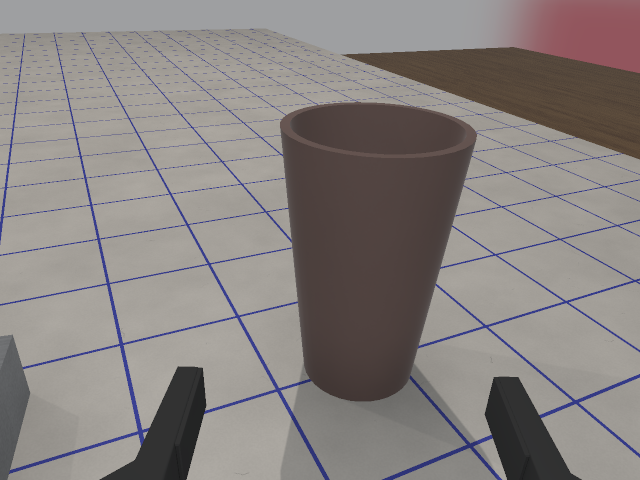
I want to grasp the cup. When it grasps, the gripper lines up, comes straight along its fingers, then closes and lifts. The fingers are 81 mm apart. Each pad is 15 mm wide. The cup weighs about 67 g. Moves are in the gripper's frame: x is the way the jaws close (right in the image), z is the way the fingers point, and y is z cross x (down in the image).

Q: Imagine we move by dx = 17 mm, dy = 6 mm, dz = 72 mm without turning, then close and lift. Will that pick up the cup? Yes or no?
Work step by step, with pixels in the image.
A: Open fingertips: [282, 273] and [479, 280]
Their height above the table: 47 mm
Way in: clear.
The fingers overlap it by 27 mm from their tips.
Width at the pads: 57 mm
Once gripped, the pads press on it about 10° from head-on.
Weight: about 67 g
Center of mass: [365, 261]
The pads can hold that.
Answer: Yes

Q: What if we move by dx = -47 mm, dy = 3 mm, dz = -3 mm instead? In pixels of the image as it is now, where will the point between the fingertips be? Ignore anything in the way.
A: [180, 402]

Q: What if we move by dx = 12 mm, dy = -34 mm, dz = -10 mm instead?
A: [406, 315]
